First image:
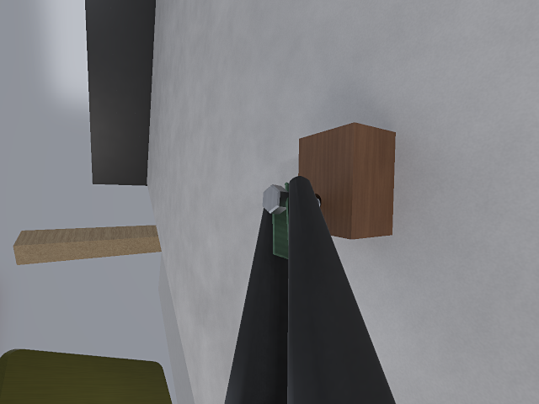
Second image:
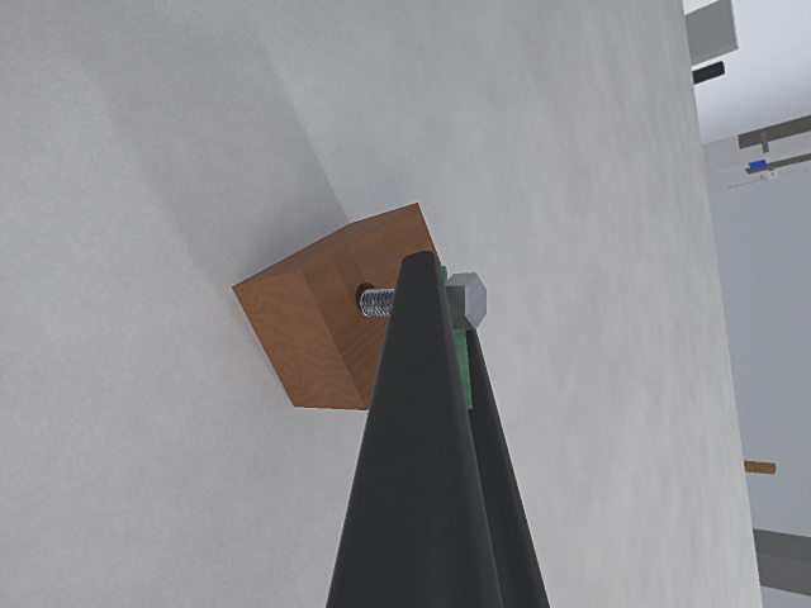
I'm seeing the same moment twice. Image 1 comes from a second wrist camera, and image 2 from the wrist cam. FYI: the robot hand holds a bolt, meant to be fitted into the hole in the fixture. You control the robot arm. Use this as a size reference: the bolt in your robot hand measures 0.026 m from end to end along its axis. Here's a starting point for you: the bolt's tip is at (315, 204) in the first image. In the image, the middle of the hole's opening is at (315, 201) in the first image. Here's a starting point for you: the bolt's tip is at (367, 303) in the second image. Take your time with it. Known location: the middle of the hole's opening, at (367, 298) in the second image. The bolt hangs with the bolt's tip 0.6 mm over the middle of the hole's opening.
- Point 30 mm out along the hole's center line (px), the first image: (253, 201)
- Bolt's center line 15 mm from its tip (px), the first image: (290, 201)
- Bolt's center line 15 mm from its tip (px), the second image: (428, 301)
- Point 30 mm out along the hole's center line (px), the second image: (487, 279)
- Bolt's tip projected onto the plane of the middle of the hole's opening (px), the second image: (365, 303)
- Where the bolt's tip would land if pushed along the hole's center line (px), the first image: (316, 204)
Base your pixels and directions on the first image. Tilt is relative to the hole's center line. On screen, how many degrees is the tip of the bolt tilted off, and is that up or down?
5°, down
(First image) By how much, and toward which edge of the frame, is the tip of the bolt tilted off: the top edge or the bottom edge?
5° toward the bottom edge
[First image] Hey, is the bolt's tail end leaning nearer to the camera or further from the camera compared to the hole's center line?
Nearer
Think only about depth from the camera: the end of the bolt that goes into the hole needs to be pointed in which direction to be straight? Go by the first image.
Toward the camera
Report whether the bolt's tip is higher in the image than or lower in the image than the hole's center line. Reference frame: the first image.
Lower
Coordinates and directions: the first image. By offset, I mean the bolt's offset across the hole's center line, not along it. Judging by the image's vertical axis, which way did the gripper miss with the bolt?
Down
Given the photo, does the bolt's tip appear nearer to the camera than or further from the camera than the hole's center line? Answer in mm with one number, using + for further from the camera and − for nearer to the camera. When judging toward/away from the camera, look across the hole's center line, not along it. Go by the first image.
-0.5
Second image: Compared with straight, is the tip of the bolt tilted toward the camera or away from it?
The tip is tilted 8° toward the camera.
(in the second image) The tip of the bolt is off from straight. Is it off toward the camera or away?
toward
